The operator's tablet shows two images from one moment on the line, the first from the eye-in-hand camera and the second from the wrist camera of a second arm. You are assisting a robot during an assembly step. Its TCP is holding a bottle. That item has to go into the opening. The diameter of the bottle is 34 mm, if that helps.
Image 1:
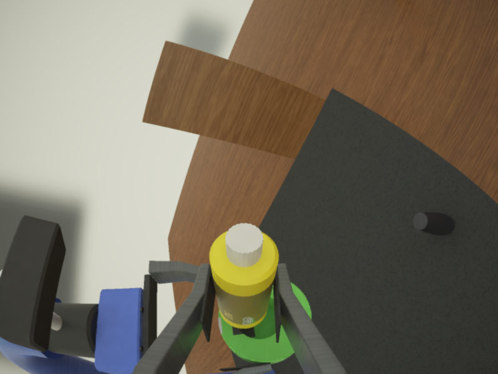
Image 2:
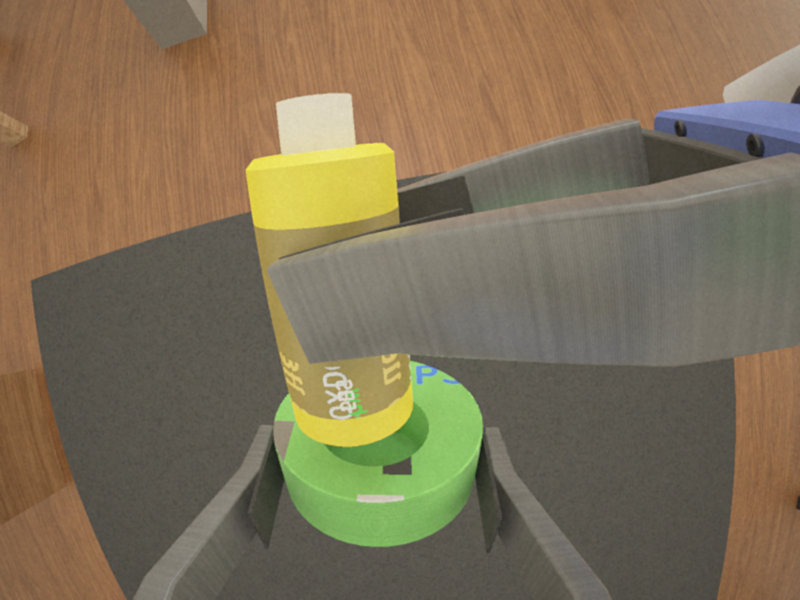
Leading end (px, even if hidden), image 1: (243, 307)
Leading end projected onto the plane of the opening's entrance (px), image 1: (244, 312)
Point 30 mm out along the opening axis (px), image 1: (259, 305)
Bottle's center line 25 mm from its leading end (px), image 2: (342, 335)
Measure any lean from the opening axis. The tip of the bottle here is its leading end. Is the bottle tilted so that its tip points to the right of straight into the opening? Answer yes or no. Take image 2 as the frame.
yes
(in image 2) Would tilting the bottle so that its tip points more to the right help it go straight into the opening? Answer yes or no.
no
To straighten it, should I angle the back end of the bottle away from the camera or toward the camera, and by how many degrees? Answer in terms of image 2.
Toward the camera, 4 degrees
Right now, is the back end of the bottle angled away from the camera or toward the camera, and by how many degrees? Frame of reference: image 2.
Away from the camera, 4 degrees
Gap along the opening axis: 1.58 cm
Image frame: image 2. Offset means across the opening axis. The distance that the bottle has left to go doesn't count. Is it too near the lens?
Yes
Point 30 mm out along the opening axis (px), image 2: (370, 351)
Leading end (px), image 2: (354, 411)
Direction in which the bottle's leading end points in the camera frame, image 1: [-0.03, 0.74, 0.67]
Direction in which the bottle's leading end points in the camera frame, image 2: [0.07, 0.92, 0.39]
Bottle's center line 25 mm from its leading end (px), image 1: (243, 292)
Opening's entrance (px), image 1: (259, 316)
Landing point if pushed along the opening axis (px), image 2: (358, 448)
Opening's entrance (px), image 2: (374, 425)
